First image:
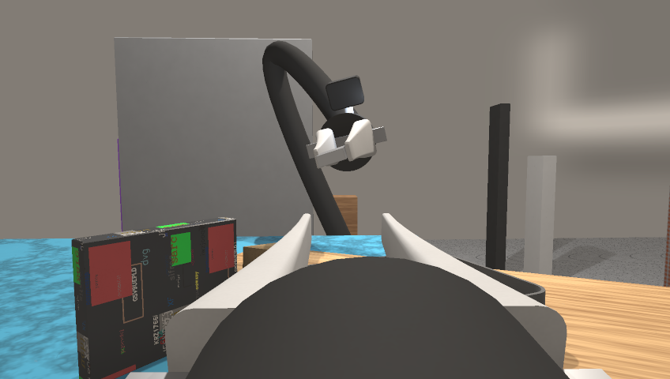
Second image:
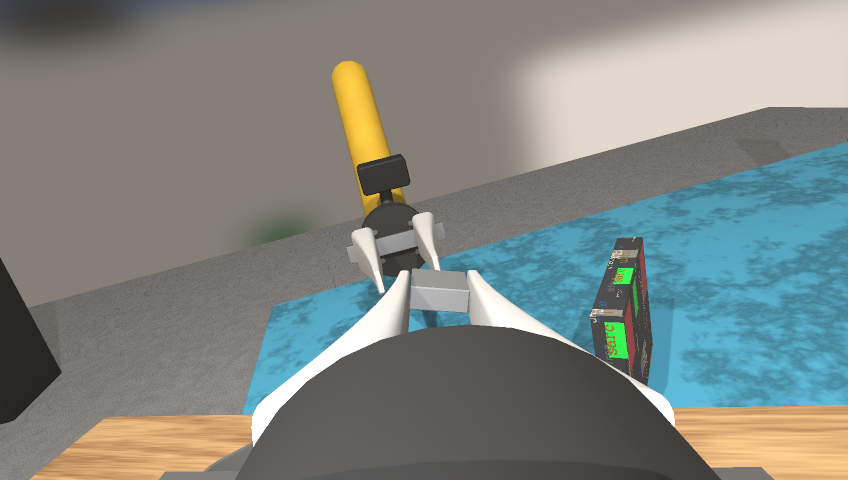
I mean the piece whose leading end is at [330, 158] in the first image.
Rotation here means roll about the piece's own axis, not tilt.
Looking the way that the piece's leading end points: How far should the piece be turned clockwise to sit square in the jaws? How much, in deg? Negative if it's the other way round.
-5

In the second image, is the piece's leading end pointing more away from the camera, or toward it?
away
